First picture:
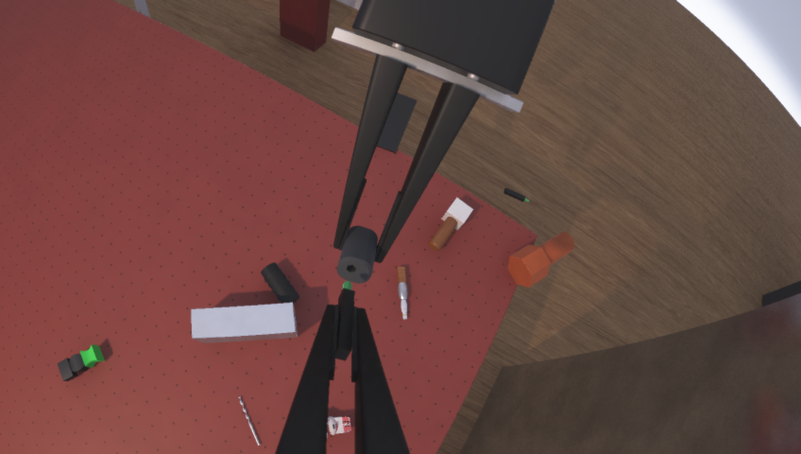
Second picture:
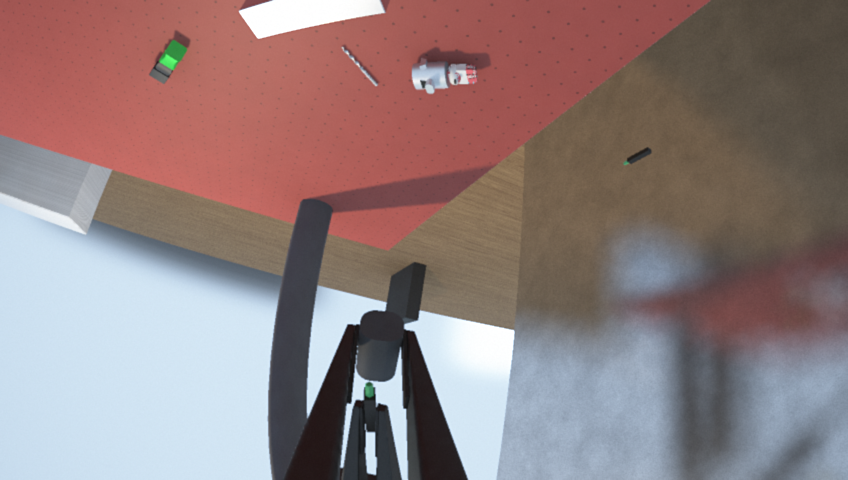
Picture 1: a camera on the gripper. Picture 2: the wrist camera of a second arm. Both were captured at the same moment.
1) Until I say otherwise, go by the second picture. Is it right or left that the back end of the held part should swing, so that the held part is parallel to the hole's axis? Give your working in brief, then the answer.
Tip at (369, 384)
30 mm back along its center line: (371, 417)
If it were straight, that would be at (365, 416)
The difference has a component of 6.1 px right
At about 2.03 px/mm, that's 6.1 / 2.03 = 3.0 mm
Its back end leans asin(3.0 / 30) = 6° that way, so its tip points left
So: Left
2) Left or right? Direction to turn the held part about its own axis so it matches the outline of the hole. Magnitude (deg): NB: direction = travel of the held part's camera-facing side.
Unclear from this view: somewhere between 15 degrees left and 15 degrees right. I'd look again from closer, or from another side.
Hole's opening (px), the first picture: (351, 268)
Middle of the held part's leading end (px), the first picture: (347, 282)
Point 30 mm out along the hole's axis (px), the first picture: (340, 313)
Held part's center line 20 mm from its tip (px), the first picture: (344, 315)
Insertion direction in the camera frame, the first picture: [0.05, -0.54, 0.84]
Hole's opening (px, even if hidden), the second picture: (371, 371)
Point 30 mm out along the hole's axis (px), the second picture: (366, 406)
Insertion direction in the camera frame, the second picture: [0.17, -0.79, -0.58]
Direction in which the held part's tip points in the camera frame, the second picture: [0.07, -0.80, -0.59]
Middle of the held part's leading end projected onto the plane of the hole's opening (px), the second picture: (370, 370)
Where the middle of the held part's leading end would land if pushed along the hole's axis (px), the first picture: (350, 268)
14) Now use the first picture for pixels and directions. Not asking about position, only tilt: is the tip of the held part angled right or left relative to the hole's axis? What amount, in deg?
6 degrees left
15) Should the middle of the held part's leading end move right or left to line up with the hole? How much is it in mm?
0.2 mm right
